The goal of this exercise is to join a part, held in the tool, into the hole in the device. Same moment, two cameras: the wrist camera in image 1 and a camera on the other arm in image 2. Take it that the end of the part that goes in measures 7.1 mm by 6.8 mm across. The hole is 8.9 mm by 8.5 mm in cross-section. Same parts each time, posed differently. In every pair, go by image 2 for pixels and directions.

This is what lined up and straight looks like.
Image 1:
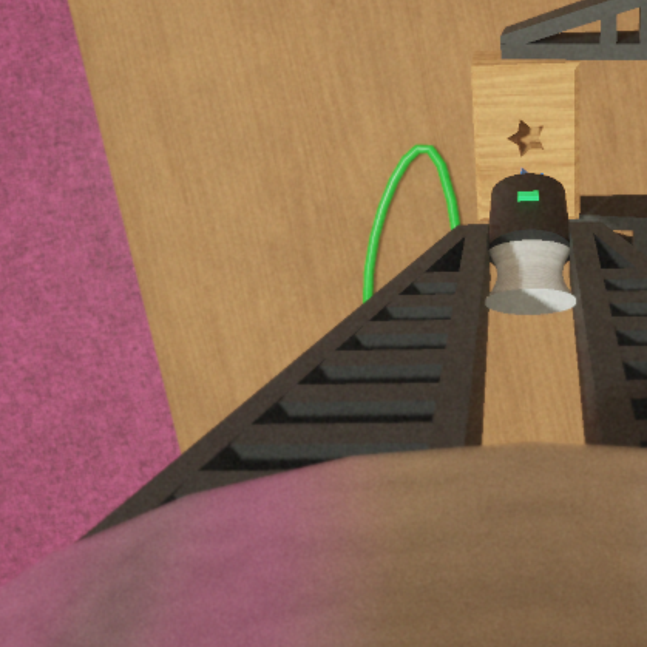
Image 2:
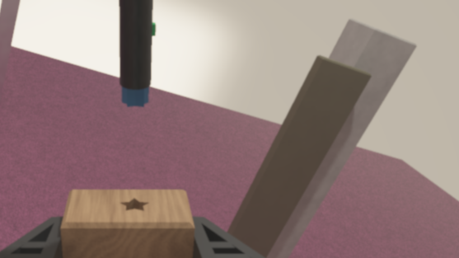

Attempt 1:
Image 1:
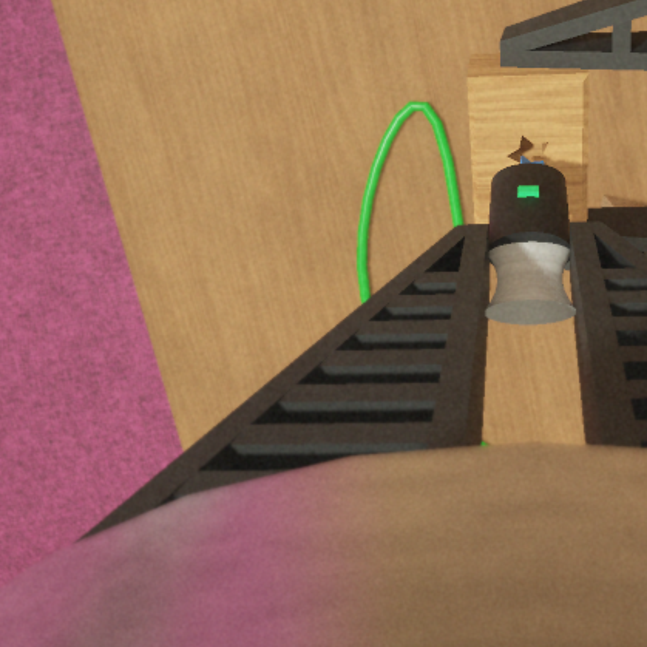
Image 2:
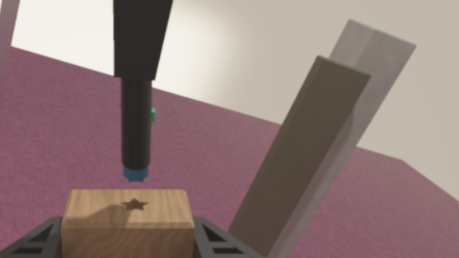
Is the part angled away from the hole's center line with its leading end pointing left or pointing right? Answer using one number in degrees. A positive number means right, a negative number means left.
0
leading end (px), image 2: [135, 178]
